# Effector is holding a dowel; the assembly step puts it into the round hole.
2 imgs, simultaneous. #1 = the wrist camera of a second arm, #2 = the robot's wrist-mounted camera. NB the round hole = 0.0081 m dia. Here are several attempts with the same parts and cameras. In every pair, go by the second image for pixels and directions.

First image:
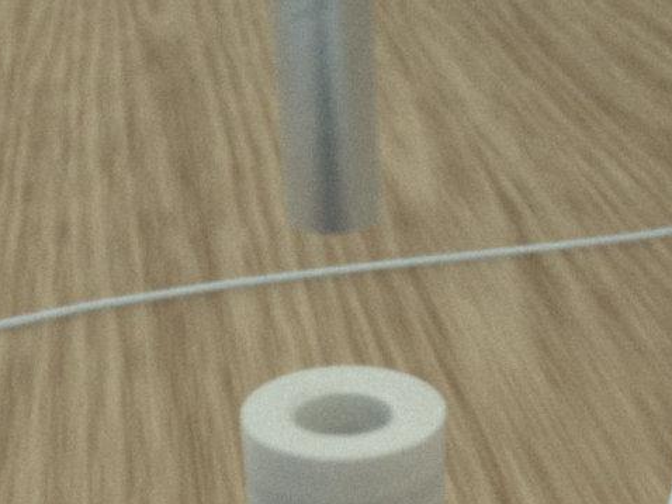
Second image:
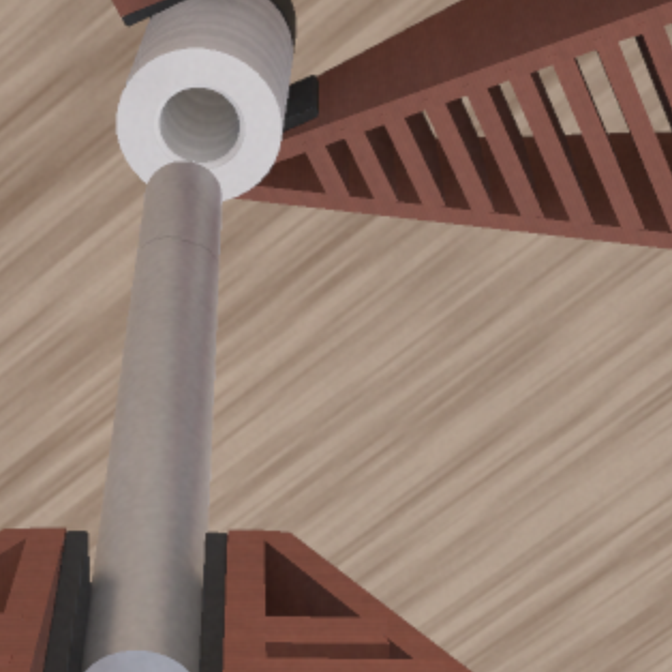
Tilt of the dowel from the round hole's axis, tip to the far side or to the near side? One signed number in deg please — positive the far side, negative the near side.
+1
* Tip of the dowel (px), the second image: [183, 196]
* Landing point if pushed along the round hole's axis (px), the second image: [200, 128]
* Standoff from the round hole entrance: 16.1 mm

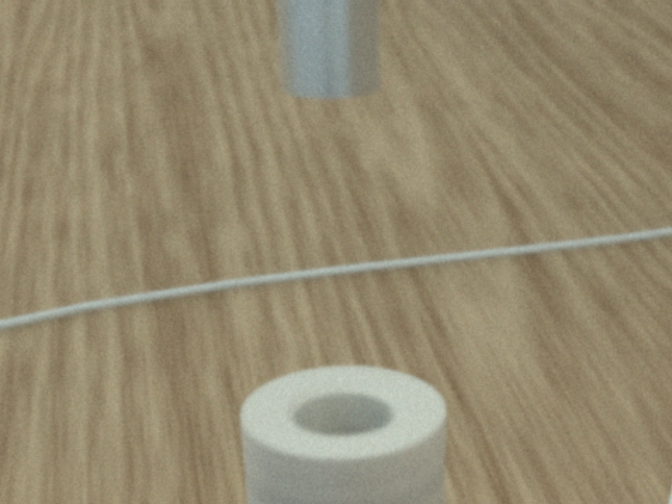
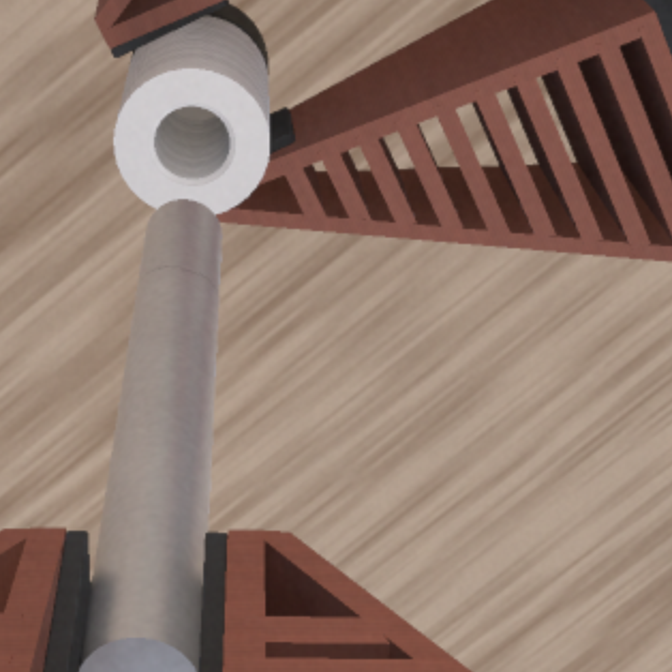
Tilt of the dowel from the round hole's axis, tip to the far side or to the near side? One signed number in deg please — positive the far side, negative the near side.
0
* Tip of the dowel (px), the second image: [183, 235]
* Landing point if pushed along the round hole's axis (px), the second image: [192, 145]
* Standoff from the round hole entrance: 25.4 mm

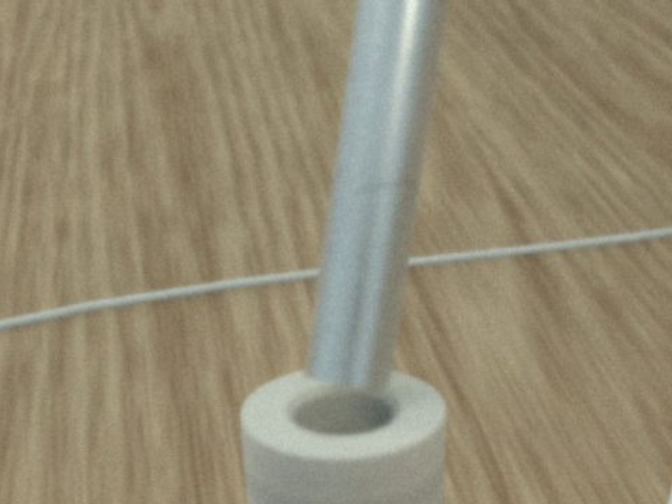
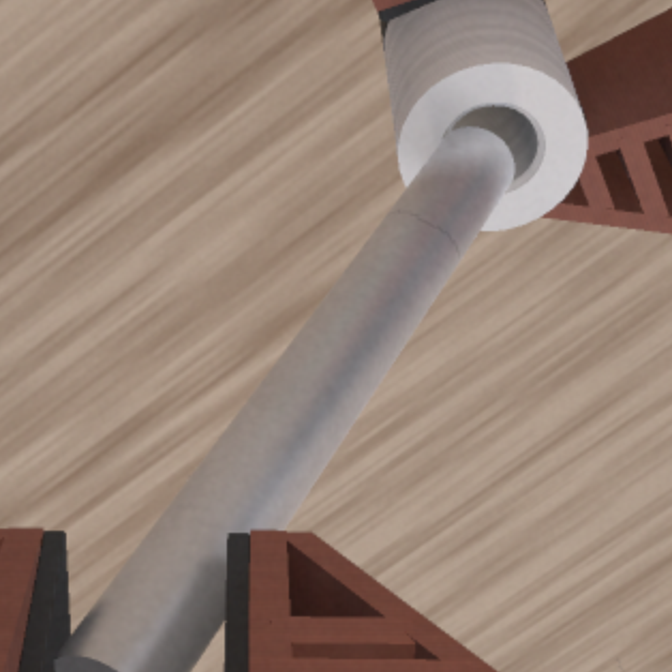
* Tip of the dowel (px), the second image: [475, 163]
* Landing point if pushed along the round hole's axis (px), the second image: [473, 155]
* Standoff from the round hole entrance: 1.6 mm
